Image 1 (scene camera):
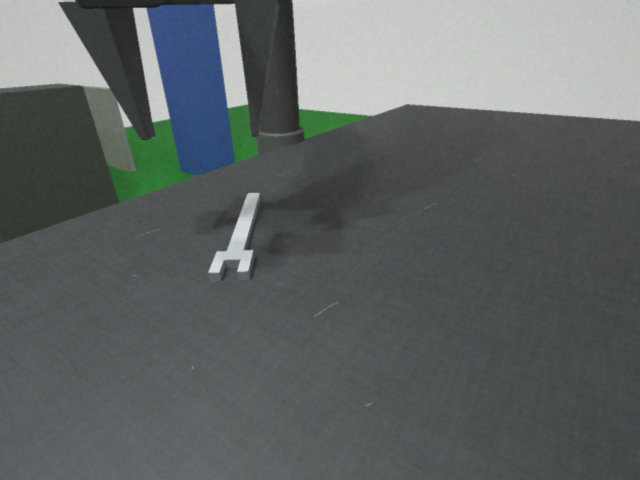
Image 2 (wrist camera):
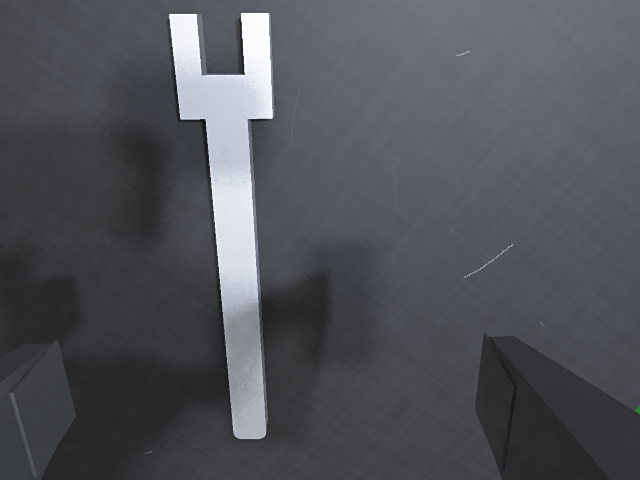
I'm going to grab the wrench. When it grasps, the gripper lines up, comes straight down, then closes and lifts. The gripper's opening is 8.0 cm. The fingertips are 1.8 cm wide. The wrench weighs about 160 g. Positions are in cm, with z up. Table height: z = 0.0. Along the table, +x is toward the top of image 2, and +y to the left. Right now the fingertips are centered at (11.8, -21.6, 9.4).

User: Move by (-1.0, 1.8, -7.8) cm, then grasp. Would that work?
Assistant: No

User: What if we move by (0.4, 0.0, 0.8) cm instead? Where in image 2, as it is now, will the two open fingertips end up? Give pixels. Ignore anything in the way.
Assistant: (42, 387) and (494, 380)

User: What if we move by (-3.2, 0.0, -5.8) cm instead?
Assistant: (166, 349) and (415, 345)

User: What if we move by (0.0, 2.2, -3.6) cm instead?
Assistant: (45, 293) and (352, 288)
